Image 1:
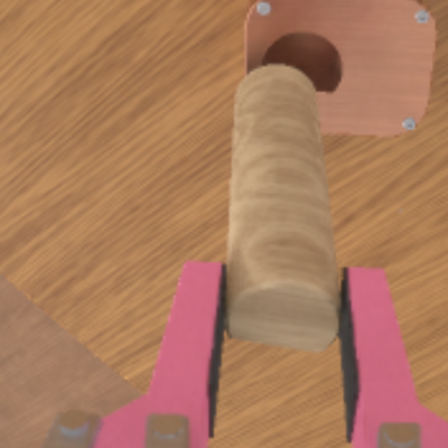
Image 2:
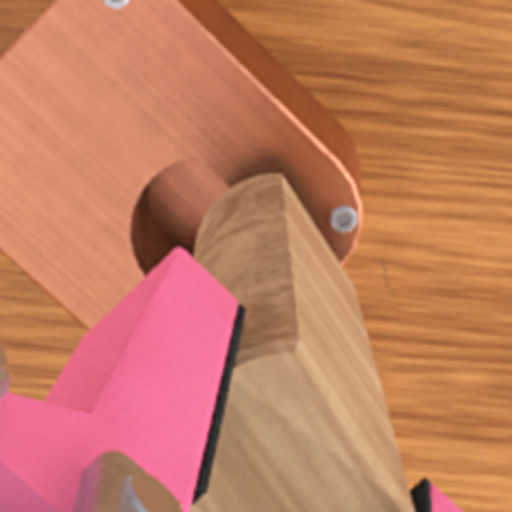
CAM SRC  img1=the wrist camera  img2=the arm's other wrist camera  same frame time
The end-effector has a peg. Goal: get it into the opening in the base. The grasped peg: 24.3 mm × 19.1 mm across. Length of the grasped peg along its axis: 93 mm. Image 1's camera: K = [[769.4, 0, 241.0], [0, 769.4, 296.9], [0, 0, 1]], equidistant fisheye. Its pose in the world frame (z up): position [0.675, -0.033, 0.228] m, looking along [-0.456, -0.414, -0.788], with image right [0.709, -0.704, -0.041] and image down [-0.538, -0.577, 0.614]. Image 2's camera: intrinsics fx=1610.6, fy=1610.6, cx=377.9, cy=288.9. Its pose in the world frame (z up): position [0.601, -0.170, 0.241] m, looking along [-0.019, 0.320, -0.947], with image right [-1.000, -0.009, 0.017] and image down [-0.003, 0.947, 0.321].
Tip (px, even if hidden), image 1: (275, 99)
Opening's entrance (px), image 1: (302, 69)
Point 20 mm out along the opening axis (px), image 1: (304, 95)
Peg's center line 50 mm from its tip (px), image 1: (279, 198)
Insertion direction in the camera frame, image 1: [0.04, -0.61, 0.79]
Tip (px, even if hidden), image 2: (278, 254)
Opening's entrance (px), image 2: (211, 234)
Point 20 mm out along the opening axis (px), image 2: (200, 275)
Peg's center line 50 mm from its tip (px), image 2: (285, 344)
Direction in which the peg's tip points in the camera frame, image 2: [-0.08, -0.23, 0.97]
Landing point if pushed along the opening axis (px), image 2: (280, 238)
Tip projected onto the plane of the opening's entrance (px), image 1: (275, 89)
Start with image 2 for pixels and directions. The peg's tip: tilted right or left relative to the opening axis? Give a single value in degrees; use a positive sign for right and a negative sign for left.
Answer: -2.2
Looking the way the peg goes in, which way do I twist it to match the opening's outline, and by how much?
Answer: Counterclockwise, 12.3°
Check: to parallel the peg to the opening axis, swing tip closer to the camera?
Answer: Yes
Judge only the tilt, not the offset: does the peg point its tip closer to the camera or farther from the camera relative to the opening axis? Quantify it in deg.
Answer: Farther, 5.8°
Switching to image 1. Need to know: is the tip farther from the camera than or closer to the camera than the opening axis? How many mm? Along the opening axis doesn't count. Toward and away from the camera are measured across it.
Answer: Farther, 6.3 mm
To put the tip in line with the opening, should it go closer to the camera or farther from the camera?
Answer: Closer
